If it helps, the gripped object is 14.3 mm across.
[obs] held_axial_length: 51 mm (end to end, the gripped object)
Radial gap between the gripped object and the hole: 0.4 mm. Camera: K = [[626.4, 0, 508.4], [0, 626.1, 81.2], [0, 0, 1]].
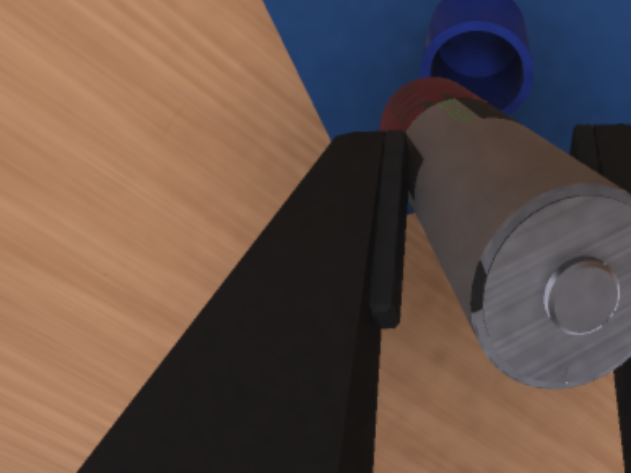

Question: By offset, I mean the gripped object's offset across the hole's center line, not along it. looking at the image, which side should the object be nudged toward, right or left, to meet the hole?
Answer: right
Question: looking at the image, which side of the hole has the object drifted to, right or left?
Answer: left
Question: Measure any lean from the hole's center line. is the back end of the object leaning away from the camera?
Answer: no
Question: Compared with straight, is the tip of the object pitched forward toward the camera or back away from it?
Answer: The tip is pitched back away from the camera.
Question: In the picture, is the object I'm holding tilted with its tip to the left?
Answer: Yes
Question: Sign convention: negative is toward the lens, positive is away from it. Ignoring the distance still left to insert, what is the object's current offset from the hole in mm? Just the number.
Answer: 2
